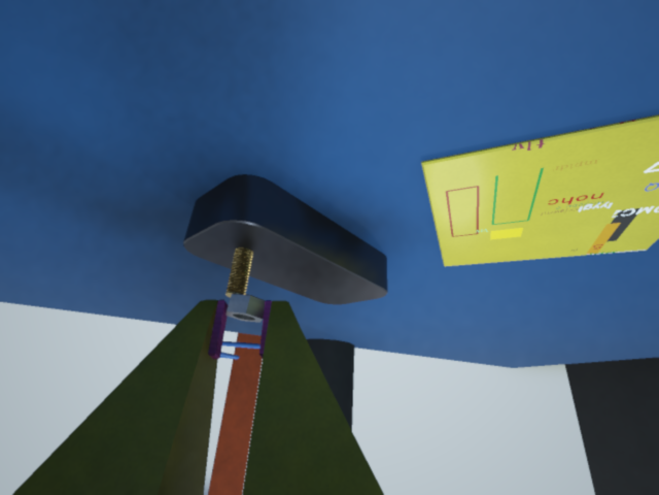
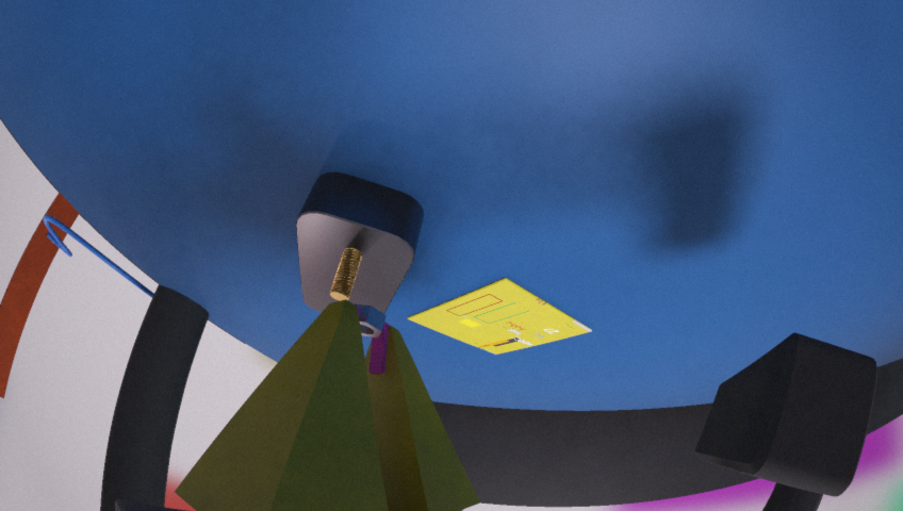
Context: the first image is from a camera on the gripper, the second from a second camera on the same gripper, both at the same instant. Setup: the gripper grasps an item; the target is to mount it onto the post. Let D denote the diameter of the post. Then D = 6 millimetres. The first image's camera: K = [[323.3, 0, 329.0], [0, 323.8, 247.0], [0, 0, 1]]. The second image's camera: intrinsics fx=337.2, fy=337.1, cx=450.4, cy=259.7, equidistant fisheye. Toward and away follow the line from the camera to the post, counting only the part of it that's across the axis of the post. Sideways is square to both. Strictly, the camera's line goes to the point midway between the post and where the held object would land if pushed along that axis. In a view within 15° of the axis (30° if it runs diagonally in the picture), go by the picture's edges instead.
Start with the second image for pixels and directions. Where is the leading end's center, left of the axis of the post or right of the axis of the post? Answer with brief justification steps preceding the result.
Leading end at [368, 312], post at [339, 296]
Gap along the axis ≈ 2.6 mm
Pushed straight on, it lands at [370, 304]
Its miss has a component of 32.3 px right
Scale that way ≈ 3.53 px/mm
Offset = 32.3 / 3.53 = 9.2 mm
Answer: Right
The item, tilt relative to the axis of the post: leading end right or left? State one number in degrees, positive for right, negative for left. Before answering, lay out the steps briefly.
Leading end at [368, 312]
10 mm back along its center line: [358, 345]
If it were straight, that would be at [359, 346]
The difference has a component of 2.1 px left
At about 3.74 px/mm, that's 2.1 / 3.74 = 0.6 mm
Its tail end leans asin(0.6 / 10) = 3° that way, so its leading end points right
Answer: 3
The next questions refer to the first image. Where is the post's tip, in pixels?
[235, 296]
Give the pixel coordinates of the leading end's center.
[248, 299]
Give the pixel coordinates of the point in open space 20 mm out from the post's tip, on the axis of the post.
[221, 366]
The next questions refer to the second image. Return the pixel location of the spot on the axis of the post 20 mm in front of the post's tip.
[319, 364]
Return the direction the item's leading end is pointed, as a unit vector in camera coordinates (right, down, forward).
[0.17, -0.79, 0.58]
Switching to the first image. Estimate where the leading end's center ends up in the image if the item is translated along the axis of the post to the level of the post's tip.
[250, 290]
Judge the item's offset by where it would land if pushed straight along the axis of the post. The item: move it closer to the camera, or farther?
Farther
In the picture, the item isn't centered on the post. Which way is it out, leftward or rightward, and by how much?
Rightward, 3.8 mm
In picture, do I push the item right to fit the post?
No
